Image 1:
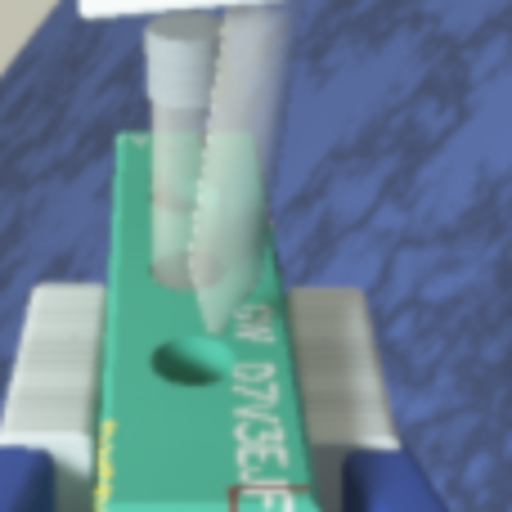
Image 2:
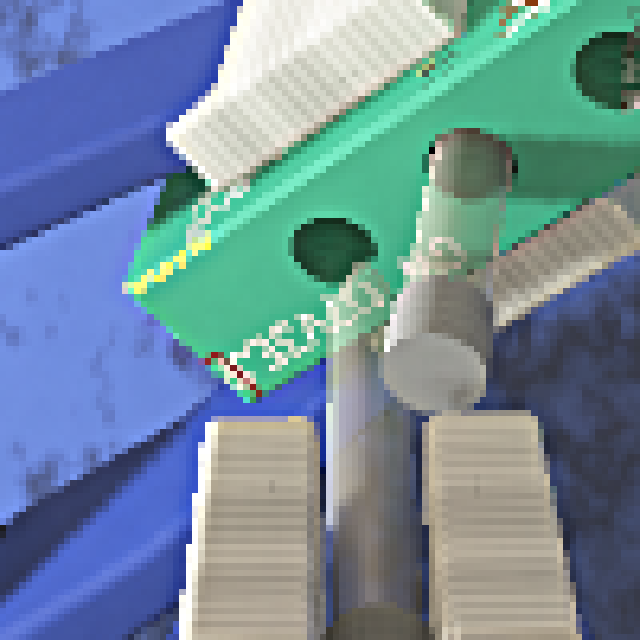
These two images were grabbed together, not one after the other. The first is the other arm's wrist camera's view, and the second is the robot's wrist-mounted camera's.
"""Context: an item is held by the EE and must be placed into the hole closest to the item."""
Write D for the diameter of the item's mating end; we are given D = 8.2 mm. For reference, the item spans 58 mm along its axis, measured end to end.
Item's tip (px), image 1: [216, 330]
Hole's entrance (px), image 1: [192, 360]
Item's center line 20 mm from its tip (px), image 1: [241, 161]
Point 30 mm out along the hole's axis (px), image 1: [193, 111]
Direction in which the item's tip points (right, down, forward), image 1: [-0.13, 0.97, 0.22]
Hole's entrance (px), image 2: [334, 251]
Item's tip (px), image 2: [365, 268]
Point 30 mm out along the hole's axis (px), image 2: [284, 445]
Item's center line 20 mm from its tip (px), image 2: [370, 401]
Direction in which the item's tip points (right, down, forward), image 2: [0.02, -0.56, 0.83]
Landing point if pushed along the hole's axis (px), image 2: [368, 255]
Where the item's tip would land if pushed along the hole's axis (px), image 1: [215, 347]
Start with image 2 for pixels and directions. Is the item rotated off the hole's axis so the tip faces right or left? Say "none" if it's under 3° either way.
Left
